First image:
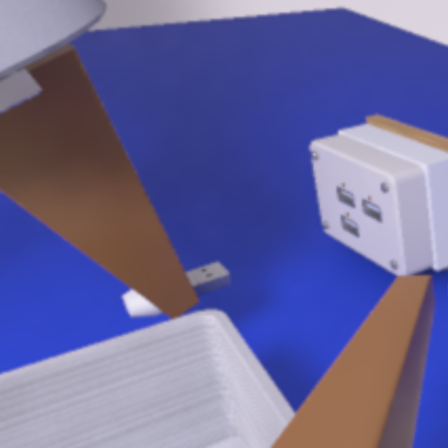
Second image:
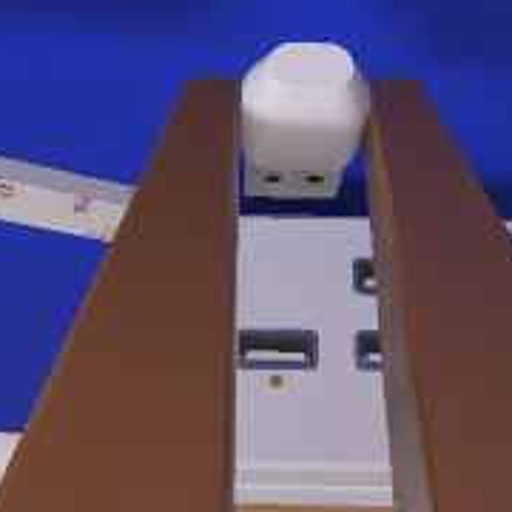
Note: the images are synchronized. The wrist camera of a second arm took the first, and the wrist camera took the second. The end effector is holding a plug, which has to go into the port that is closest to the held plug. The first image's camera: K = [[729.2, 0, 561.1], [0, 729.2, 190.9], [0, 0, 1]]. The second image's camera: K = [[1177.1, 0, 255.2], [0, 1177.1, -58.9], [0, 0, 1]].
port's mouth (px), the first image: [371, 210]
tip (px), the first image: [225, 272]
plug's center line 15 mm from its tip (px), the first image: [178, 289]
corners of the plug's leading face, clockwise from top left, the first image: [218, 261], [230, 272], [233, 284], [221, 272]
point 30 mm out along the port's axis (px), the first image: [297, 234]
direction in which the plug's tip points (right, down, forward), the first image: [0.76, -0.29, 0.59]
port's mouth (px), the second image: [276, 349]
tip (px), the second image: [289, 182]
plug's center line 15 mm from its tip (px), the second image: [299, 128]
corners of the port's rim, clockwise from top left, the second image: [239, 334], [312, 335], [313, 364], [238, 363]
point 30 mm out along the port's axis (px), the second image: [278, 289]
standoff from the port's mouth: 56 mm
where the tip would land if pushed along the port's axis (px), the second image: [282, 316]
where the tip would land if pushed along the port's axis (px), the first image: [372, 223]
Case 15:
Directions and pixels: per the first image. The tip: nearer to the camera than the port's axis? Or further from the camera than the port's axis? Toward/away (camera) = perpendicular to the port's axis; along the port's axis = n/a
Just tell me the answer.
further
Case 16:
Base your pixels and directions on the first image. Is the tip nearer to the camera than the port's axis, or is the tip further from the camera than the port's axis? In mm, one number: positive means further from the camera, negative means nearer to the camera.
3
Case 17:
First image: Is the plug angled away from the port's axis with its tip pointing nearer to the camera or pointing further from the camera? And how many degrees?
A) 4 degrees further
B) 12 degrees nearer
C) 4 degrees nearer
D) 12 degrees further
C
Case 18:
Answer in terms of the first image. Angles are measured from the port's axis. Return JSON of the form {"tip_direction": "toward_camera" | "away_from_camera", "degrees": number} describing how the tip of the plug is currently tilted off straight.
{"tip_direction": "toward_camera", "degrees": 4}
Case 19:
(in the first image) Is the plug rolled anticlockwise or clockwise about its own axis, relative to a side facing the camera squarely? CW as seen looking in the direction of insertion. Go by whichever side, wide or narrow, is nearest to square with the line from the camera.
clockwise
